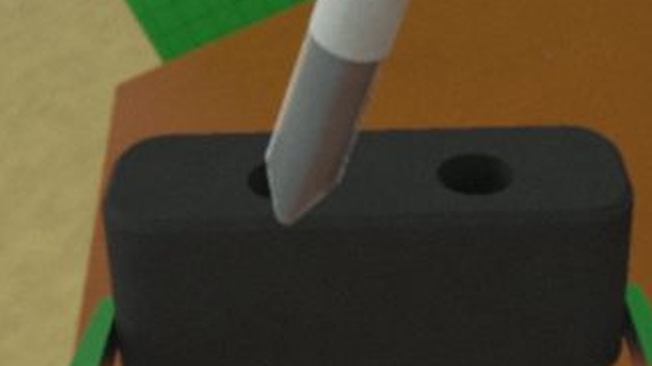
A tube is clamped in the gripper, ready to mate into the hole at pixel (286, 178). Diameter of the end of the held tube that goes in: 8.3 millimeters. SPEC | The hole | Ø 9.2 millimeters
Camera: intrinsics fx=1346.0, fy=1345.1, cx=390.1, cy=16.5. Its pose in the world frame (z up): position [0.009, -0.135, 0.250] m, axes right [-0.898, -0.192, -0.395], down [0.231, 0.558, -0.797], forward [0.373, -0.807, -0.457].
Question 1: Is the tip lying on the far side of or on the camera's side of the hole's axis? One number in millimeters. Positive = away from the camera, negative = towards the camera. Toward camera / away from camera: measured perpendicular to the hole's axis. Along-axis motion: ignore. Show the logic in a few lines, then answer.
Tip at x=285, y=217, hole at x=286, y=178
Gap along the axis ≈ 2.7 mm
Pushed straight in, it lands at x=286, y=238
Its miss has a component of 59.6 px towards the camera
Scale that way ≈ 4.9 px/mm
Offset = 59.6 / 4.9 = 12.2 mm
Final answer: -12.2
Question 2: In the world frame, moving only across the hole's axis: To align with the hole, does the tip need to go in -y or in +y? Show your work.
Move right ≈ 0.3 mm, along [-0.87, -0.29, -0.39]
Move away from the camera ≈ 12.2 mm, along [0.32, -0.95, -0.03]
y: 0.3 × -0.29 + 12.2 × -0.95 = -11.7 mm
Final answer: -y
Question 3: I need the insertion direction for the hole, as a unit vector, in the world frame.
[0.36, 0.15, -0.92]
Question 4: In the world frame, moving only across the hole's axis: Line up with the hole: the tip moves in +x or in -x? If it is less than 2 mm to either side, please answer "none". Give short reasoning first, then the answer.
Move right ≈ 0.3 mm, along [-0.87, -0.29, -0.39]
Move away from the camera ≈ 12.2 mm, along [0.32, -0.95, -0.03]
x: 0.3 × -0.87 + 12.2 × 0.32 = 3.6 mm
Final answer: +x
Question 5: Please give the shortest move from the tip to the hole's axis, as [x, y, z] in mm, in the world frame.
[3.7, -11.6, -0.5]
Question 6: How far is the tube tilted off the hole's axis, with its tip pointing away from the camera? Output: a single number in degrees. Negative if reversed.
9
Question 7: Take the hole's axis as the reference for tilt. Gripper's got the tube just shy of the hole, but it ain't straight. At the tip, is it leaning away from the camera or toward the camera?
Away
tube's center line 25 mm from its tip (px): x=351, y=34
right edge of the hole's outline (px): x=325, y=175
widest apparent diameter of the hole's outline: 78 px
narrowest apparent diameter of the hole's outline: 42 px
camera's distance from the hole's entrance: 16.0 cm
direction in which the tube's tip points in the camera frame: [-0.30, 0.80, 0.51]
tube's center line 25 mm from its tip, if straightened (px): x=274, y=10
